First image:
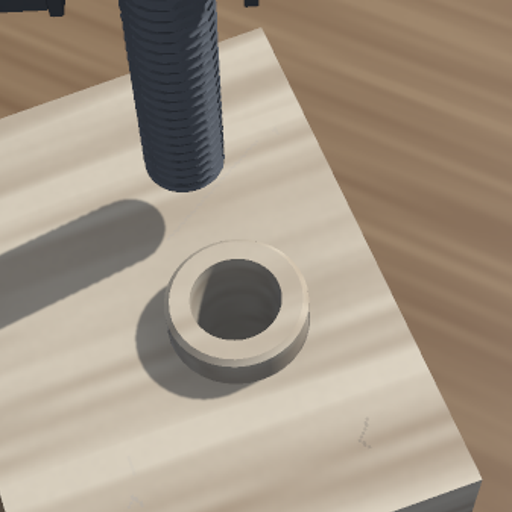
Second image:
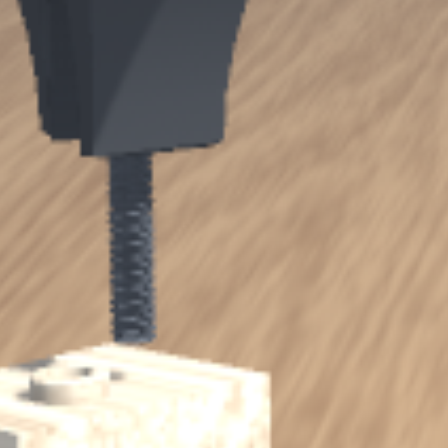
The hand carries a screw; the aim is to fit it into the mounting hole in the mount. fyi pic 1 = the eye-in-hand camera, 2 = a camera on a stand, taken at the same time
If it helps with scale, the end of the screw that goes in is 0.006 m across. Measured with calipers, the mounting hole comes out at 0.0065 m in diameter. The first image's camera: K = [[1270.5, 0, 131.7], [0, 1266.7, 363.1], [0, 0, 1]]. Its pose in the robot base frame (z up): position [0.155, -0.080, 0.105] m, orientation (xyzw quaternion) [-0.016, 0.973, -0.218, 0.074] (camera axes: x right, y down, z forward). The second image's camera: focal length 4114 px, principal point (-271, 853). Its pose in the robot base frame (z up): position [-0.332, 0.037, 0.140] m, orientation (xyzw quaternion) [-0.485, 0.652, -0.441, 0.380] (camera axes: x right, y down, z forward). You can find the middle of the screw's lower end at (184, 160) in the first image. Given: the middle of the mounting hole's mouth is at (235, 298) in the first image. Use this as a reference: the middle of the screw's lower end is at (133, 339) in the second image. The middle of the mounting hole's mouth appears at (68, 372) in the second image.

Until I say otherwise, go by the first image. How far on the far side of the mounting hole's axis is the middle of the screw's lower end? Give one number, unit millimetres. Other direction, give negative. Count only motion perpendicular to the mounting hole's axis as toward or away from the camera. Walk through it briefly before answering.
The first image: tip at (184, 160), mounting hole at (235, 298)
The second image: tip at (133, 339), mounting hole at (68, 372)
Let g be the gap along the axis, d the offset away from the first image's camera, and s the offset to the right in the first image
s ≈ -2.0 mm
In the first image it looks 10.5 mm out along the axis: 0.48 g + 0.88 d + 0.02 s = 10.5
In the second image it looks 3.8 mm out along the axis: 0.98 g + 0.1 d - 0.19 s = 3.8
Solving: g = 2.4 mm, d = 10.7 mm
=> 10.7

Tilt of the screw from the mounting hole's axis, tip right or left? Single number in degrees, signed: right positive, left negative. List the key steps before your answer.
Tip at (184, 160)
10 mm back along its center line: (175, 73)
If it were straight, that would be at (169, 73)
The difference has a component of 6.0 px right
At about 15.33 px/mm, that's 6.0 / 15.33 = 0.4 mm
Its top leans asin(0.4 / 10) = 2° that way, so its tip points left
=> -2

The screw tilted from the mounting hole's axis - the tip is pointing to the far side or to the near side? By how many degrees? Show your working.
Tip at (184, 160)
10 mm back along its center line: (175, 73)
If it were straight, that would be at (169, 73)
The difference has a component of 0.7 px to the near side
At about 12.19 px/mm, that's 0.7 / 12.19 = 0.1 mm
Its top leans asin(0.1 / 10) = 1° that way, so its tip points to the far side
=> Far side, 1 degree
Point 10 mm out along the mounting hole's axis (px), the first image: (225, 224)
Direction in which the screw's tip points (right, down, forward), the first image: [0.10, 0.43, 0.90]
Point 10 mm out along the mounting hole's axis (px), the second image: (65, 295)
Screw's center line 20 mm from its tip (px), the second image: (130, 185)
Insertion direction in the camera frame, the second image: [0.07, 0.94, 0.32]
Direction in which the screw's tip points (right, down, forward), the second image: [0.06, 0.93, 0.36]
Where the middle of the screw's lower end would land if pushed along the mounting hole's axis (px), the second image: (134, 357)
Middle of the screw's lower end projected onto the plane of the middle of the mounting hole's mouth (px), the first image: (187, 178)

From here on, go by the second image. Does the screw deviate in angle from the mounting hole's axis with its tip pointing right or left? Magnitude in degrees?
Left, 1 degree
